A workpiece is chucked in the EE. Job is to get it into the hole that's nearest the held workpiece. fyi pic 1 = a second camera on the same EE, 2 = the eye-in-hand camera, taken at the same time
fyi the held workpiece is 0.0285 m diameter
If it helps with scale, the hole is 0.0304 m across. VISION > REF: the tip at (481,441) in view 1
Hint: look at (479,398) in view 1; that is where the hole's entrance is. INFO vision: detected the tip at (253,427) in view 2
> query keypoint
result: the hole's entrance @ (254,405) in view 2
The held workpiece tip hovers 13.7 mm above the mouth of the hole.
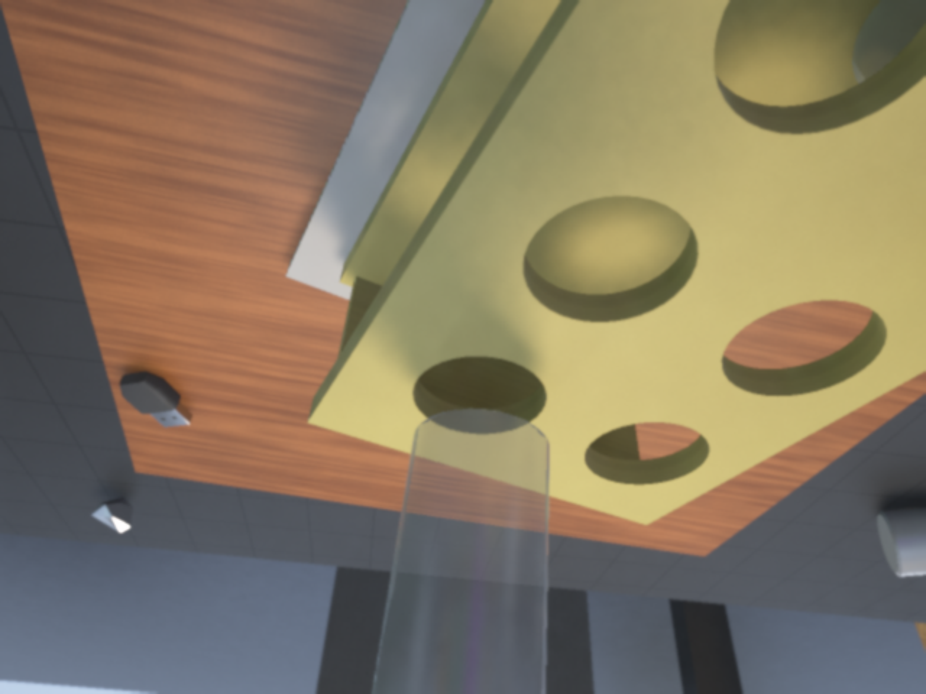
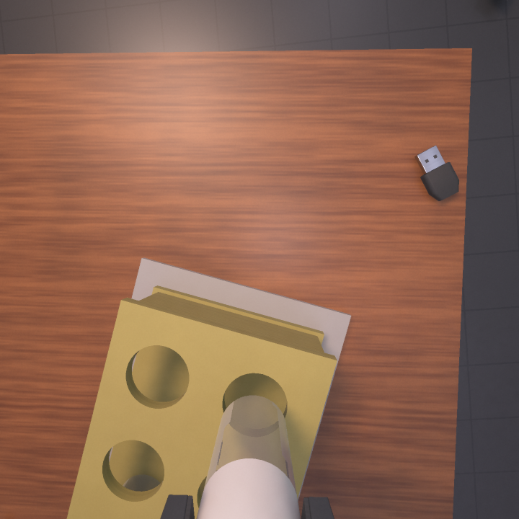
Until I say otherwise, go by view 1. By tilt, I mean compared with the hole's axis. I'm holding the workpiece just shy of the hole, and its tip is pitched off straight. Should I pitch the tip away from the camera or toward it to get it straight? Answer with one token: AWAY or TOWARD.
AWAY
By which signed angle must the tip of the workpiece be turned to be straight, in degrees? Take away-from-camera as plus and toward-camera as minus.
+2°
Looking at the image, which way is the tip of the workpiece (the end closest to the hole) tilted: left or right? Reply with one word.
right
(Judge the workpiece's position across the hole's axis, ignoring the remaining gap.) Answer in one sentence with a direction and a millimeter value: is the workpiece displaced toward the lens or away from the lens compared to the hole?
It is displaced 4 mm toward the lens.
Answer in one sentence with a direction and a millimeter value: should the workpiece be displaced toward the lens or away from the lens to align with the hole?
It should be displaced 4 mm away from the lens.
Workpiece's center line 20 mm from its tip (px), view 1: (473,533)
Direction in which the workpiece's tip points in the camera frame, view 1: [0.10, -0.79, 0.60]
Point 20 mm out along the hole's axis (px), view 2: (252,425)
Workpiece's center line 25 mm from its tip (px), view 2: (251,457)
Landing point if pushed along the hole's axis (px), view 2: (254,413)
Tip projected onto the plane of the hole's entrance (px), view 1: (483,388)
